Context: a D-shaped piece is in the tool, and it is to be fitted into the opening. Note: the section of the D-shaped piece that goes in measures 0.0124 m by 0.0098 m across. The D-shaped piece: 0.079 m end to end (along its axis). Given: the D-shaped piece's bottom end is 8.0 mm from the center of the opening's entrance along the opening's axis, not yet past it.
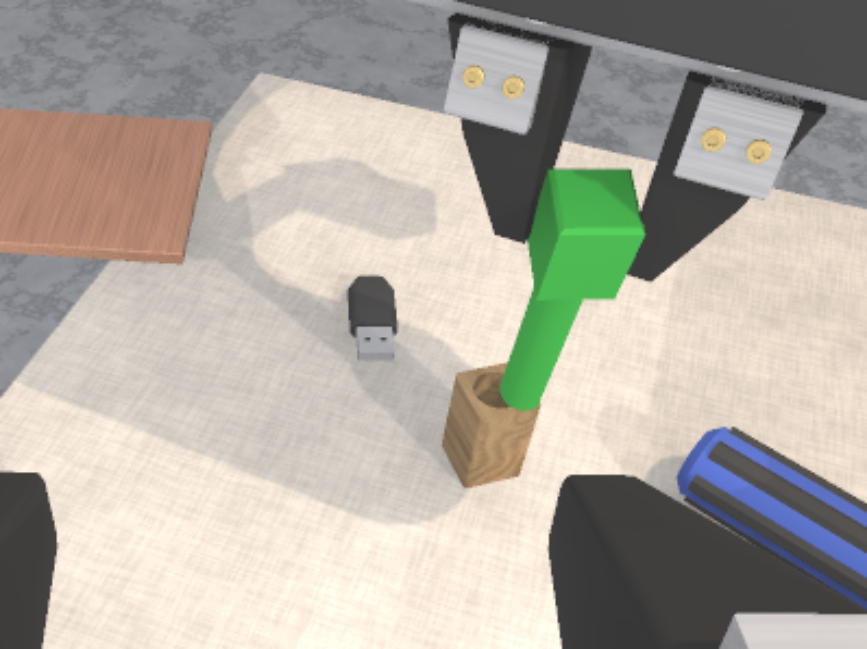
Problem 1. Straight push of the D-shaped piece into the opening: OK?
No. Tilt the D-shaped piece's upper end 2.6° left and 13.3° to the far side, pivoting on its bottom. Turn it 16.2° counterclockwise, as seen from its upper end. Shift the D-shaped piece 6.5 mm left and 6.3 mm to the far side. Then push it straight in.

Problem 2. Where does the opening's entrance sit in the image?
(497, 390)

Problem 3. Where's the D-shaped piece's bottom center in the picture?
(522, 391)

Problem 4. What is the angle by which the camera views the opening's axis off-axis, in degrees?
45.1

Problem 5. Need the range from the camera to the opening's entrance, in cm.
29.1 cm

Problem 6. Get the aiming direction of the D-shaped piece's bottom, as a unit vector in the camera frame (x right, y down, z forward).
[-0.01, 0.47, 0.88]

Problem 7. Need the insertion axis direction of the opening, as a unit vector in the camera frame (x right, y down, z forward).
[-0.04, 0.66, 0.75]

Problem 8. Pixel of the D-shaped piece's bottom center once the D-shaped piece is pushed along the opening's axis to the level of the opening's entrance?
(516, 411)

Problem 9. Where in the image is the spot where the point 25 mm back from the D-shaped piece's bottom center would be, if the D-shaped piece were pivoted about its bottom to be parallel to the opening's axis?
(541, 324)
